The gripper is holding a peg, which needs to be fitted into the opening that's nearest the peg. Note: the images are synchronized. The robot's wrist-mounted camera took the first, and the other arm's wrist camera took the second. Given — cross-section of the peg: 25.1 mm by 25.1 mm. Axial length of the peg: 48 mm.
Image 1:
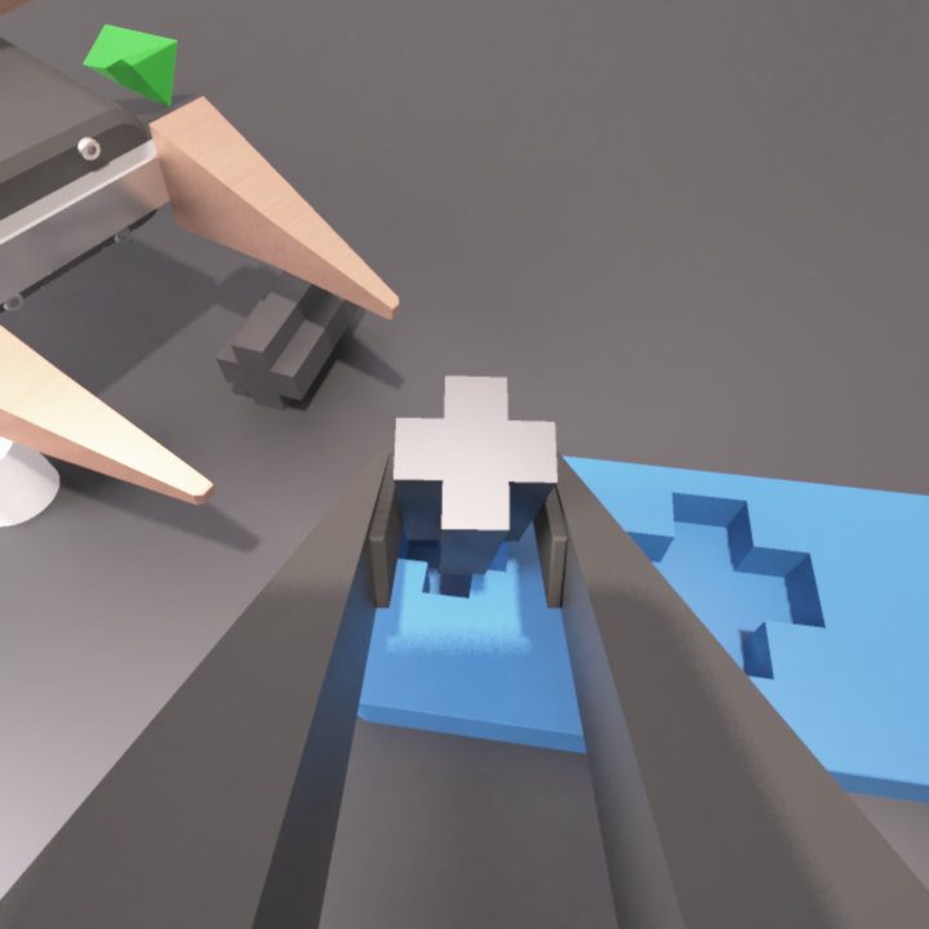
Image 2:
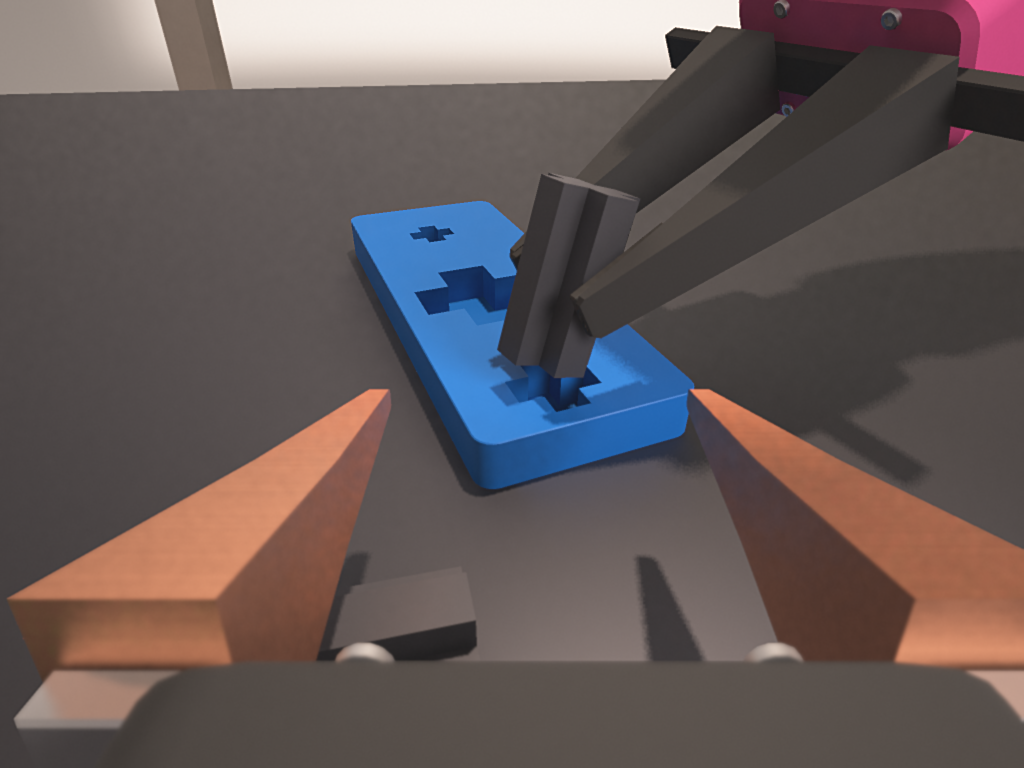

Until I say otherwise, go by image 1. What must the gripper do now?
Swing the peg's top 2 deg left and 17 deg away from the camera, pivoting on its lower end. Roll it 8 deg clockwise, as seen from its top. Move the peg 2.3 mm left and 2.3 mm toward the camera. Then slide it straight in.
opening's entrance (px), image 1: (453, 544)
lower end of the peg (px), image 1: (463, 518)
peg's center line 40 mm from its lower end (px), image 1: (473, 464)
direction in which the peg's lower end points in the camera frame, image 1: [-0.05, 0.32, 0.95]
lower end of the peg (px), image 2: (543, 357)
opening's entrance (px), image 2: (553, 382)
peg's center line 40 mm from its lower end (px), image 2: (583, 216)
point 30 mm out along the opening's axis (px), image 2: (558, 287)
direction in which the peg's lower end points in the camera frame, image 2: [-0.24, 0.89, 0.39]
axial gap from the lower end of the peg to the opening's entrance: 8.0 mm
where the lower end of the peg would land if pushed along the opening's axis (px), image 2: (542, 380)
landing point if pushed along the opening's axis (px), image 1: (463, 535)

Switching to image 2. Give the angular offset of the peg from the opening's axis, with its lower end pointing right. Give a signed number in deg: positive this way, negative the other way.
-13
